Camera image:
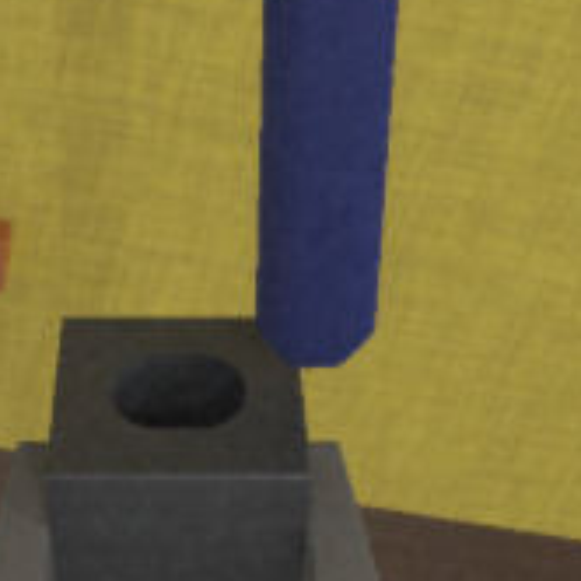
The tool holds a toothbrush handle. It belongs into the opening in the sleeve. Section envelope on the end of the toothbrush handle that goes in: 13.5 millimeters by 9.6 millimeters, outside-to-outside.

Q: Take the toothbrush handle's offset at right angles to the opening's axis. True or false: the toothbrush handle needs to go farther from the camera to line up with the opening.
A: False
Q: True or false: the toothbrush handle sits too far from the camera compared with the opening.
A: True
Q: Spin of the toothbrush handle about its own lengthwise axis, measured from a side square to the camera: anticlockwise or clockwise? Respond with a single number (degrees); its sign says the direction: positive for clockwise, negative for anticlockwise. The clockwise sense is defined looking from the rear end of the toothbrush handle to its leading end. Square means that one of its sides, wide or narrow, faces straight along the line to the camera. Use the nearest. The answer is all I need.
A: -10
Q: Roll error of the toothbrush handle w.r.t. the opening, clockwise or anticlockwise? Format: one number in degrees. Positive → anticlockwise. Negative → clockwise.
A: 3
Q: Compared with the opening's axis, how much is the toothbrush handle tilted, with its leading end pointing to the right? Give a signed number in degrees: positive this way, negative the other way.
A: 1
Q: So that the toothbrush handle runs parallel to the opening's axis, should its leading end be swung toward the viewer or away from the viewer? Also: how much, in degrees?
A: 12° away
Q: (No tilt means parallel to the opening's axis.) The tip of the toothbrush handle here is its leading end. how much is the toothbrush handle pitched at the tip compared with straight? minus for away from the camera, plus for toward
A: +12°
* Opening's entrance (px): [178, 390]
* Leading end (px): [313, 353]
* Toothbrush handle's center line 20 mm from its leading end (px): [321, 193]
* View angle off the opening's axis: 43°
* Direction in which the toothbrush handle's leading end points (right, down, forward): [0.00, 0.92, 0.40]
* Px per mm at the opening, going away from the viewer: 6.5
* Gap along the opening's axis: 4.7 mm
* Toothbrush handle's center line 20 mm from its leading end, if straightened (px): [326, 215]
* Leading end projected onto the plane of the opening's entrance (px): [311, 382]
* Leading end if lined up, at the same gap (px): [178, 360]
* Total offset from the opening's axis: 15.3 mm
